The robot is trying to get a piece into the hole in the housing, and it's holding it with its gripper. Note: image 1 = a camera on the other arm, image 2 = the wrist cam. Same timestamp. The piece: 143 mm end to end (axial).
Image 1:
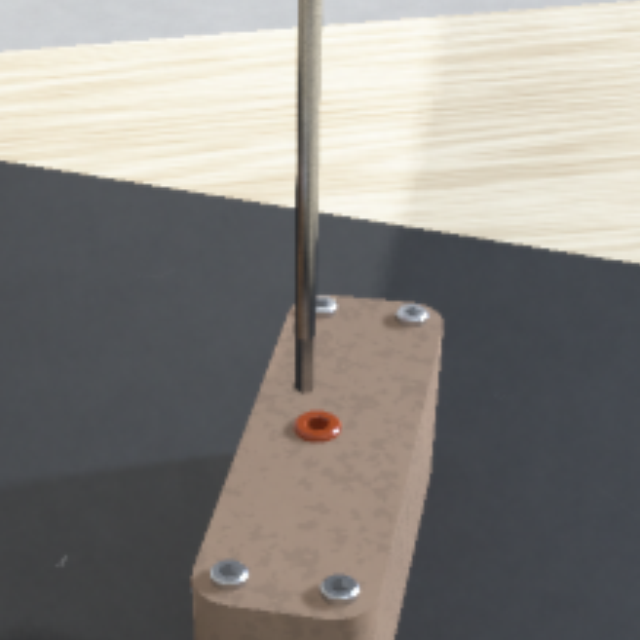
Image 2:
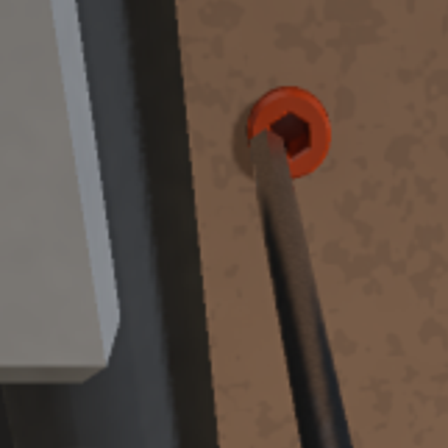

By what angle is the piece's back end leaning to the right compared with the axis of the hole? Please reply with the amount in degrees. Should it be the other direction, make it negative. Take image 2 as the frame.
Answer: 0

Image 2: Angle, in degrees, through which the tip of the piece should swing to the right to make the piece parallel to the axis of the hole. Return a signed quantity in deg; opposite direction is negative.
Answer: 0

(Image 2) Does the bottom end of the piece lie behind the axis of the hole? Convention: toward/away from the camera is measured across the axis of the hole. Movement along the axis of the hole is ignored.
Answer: no

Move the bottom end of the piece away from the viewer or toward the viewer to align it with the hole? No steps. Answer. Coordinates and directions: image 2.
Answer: away

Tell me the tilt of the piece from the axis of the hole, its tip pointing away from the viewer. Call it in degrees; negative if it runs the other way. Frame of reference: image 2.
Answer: 0
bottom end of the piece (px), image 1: (304, 389)
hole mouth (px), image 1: (317, 422)
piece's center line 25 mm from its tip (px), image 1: (306, 245)
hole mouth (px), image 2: (290, 136)
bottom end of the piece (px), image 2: (266, 148)
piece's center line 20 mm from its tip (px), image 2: (286, 245)
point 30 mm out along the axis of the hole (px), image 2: (324, 284)
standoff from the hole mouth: 5.3 mm
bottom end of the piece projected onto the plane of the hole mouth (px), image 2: (261, 125)
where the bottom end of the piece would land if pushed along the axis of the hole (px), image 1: (303, 417)

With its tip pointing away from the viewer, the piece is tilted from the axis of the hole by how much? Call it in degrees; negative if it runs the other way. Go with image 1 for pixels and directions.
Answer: 0

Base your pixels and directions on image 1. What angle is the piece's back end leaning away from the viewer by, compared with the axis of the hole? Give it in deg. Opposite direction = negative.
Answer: 0
